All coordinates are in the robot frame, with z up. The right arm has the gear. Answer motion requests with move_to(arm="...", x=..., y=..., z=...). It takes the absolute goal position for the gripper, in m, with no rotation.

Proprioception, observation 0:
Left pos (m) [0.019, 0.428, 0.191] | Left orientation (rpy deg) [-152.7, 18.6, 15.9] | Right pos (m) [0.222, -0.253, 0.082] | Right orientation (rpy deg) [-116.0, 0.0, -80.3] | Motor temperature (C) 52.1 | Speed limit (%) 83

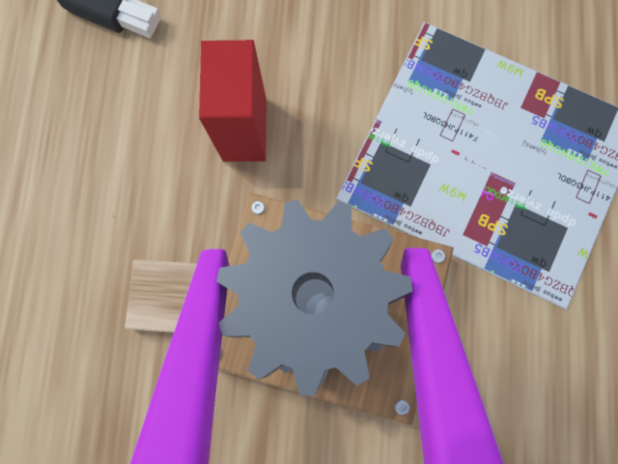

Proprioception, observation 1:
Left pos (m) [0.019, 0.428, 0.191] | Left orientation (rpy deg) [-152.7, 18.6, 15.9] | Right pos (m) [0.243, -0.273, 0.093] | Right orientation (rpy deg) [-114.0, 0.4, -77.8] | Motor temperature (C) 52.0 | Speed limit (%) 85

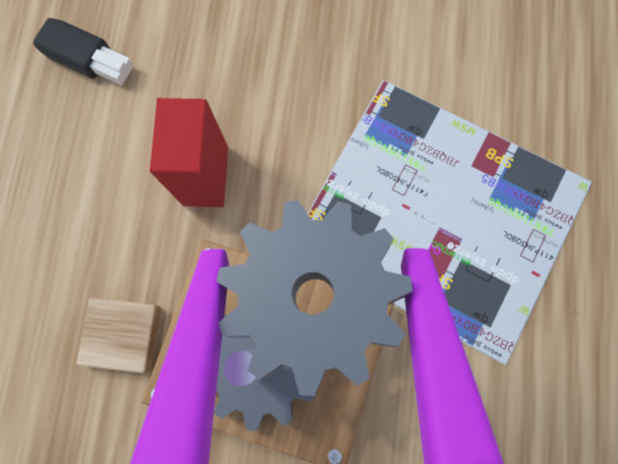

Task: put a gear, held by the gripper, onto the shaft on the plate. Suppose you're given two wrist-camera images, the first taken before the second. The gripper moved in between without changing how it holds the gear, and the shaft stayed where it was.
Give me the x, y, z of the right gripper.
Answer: [0.243, -0.273, 0.093]

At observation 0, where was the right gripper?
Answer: [0.222, -0.253, 0.082]

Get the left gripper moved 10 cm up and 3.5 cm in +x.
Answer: move_to(arm="left", x=0.054, y=0.428, z=0.291)
